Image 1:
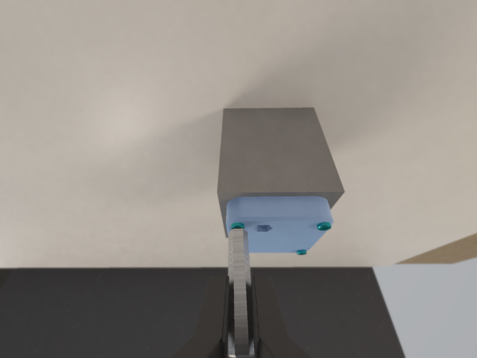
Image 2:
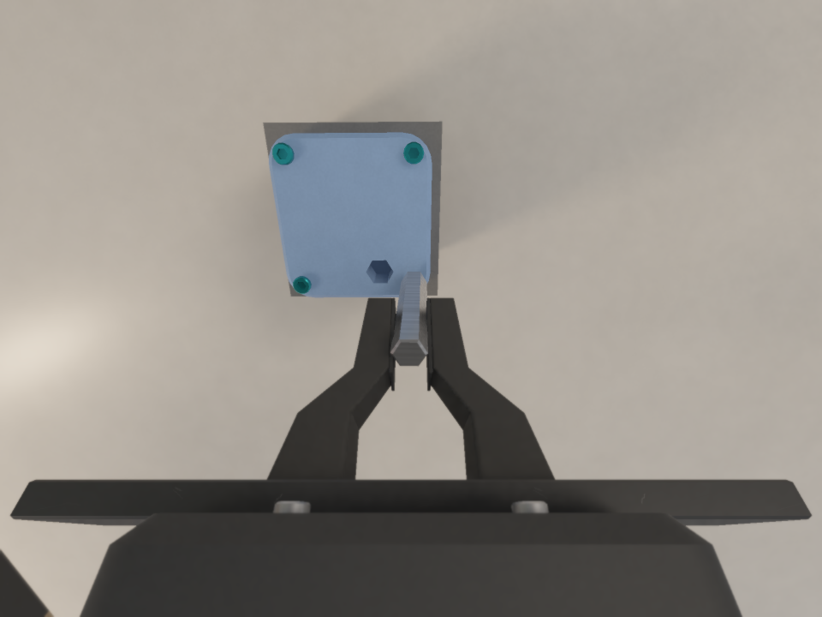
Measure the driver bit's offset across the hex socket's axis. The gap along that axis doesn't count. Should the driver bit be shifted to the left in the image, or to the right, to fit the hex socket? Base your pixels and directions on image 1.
It should be shifted to the right.
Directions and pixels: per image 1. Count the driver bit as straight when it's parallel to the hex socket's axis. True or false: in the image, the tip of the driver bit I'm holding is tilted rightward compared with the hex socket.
False
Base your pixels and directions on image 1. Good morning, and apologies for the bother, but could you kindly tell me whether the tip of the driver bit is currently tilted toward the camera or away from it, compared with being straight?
Away
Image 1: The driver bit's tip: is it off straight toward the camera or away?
Away, by 4°.
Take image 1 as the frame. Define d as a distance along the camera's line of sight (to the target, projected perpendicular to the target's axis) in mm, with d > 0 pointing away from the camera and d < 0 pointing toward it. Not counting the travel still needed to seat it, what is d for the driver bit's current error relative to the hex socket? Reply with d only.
-3.2
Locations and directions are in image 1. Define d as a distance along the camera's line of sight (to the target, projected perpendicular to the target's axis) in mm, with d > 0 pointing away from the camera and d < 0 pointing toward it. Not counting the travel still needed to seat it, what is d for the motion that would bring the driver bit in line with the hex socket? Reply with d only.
3.2
